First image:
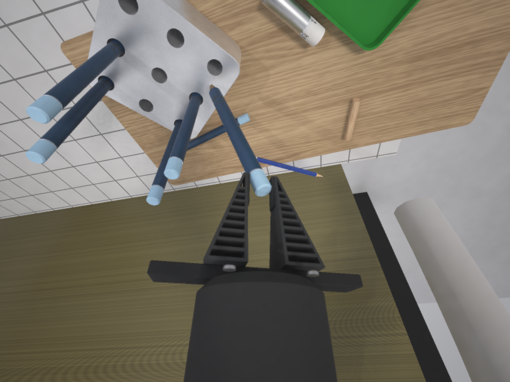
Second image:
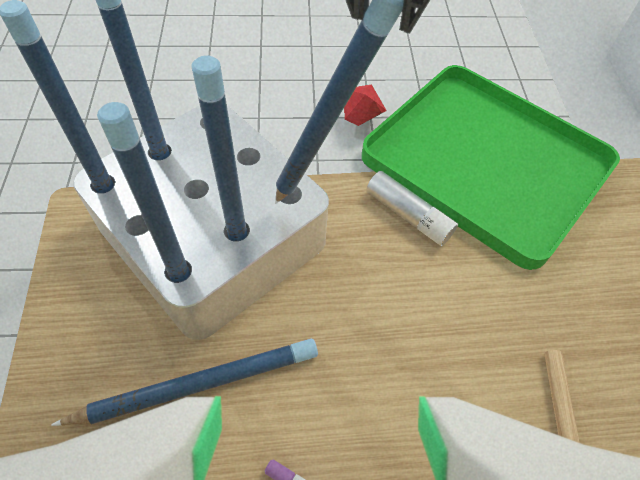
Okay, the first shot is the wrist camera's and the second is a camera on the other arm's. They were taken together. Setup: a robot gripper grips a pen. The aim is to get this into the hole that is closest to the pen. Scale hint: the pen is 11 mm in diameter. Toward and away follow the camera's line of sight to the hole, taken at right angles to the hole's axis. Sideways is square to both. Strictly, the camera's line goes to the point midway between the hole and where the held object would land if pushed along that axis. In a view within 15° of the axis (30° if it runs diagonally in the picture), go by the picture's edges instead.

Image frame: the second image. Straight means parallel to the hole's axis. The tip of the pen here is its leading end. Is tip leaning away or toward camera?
away
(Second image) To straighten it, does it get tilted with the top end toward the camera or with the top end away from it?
Top away
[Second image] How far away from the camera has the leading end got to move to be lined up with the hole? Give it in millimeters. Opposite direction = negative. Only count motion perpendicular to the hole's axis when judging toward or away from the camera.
10.9
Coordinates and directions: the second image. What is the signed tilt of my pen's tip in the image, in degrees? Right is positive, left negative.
-18°
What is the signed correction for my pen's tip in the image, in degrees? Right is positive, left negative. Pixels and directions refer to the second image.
18°
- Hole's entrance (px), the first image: (214,67)
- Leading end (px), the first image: (210,83)
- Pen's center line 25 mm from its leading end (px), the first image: (216,95)
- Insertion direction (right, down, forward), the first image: [-0.01, -0.75, 0.66]
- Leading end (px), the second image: (275,203)
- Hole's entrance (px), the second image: (289,194)
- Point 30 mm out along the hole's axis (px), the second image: (288,160)
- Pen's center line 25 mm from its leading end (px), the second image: (288,180)
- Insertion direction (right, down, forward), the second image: [-0.03, 0.54, 0.84]
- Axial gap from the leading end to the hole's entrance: 6.2 mm
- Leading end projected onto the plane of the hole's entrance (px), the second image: (276,209)
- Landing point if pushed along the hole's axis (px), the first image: (211,81)
